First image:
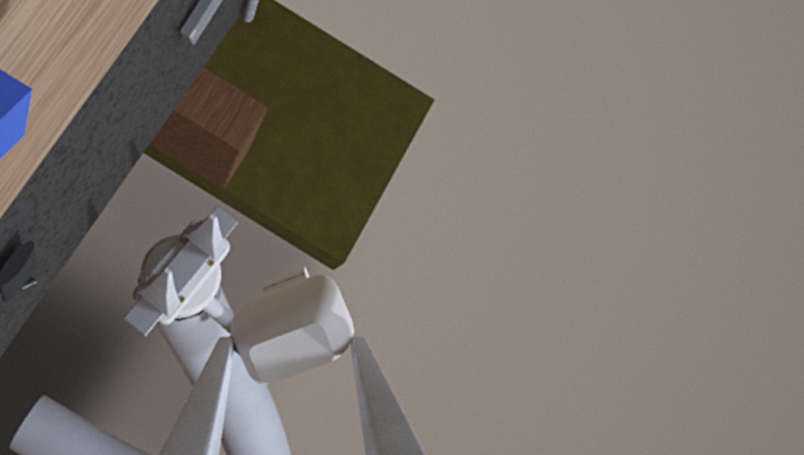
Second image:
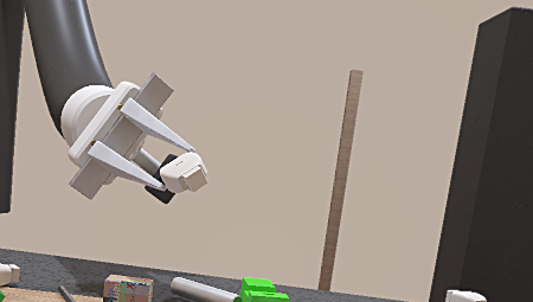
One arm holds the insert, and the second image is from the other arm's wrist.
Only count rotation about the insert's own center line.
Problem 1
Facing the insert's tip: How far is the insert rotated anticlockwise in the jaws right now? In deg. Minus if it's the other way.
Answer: -22.0
